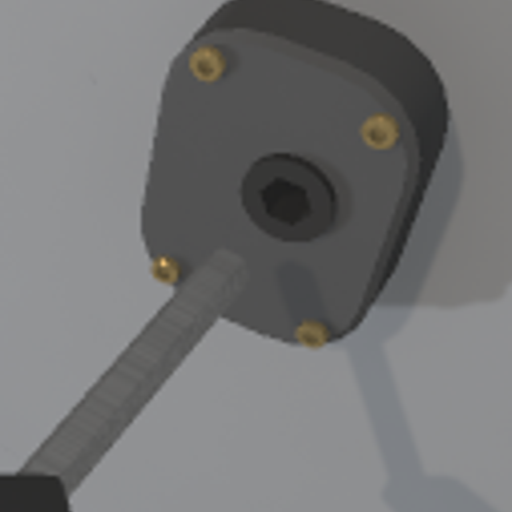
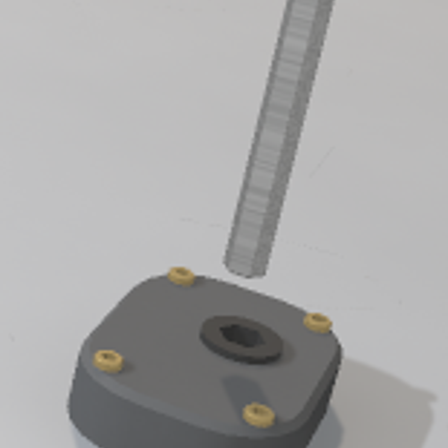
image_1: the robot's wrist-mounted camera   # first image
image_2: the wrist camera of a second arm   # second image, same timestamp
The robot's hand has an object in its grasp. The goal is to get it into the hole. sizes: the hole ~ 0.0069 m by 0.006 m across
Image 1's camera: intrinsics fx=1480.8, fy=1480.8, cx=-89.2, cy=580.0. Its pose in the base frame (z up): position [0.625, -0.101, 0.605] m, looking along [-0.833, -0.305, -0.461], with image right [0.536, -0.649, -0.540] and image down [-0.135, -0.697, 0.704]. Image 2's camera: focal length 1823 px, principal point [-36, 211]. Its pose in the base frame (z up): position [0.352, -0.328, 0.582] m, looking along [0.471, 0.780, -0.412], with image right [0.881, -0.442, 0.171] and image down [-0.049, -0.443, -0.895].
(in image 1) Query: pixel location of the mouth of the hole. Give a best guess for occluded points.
[285, 202]
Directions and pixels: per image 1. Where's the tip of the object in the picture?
[228, 268]
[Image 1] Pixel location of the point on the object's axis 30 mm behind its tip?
[103, 414]
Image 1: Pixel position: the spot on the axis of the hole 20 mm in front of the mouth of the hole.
[211, 305]
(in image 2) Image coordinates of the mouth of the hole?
[242, 335]
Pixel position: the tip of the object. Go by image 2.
[243, 271]
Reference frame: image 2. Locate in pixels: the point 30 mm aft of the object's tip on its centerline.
[294, 64]
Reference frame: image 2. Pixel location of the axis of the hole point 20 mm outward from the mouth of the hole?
[276, 209]
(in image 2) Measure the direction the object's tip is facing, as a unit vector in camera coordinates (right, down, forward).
[-0.18, 0.93, 0.32]
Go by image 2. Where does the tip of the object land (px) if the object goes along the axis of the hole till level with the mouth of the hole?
[225, 339]
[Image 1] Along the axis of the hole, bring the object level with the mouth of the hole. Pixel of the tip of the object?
[267, 214]
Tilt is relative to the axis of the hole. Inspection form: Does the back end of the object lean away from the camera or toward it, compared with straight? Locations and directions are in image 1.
The back end leans 4° toward the camera.
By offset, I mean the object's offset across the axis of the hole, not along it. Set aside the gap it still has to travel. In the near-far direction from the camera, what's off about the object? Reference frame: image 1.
It's too far from the camera.
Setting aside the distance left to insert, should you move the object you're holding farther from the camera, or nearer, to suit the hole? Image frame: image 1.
Nearer
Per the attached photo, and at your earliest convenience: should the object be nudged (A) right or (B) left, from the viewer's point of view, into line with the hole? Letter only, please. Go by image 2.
A
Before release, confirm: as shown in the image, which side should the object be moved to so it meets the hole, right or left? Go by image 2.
Right
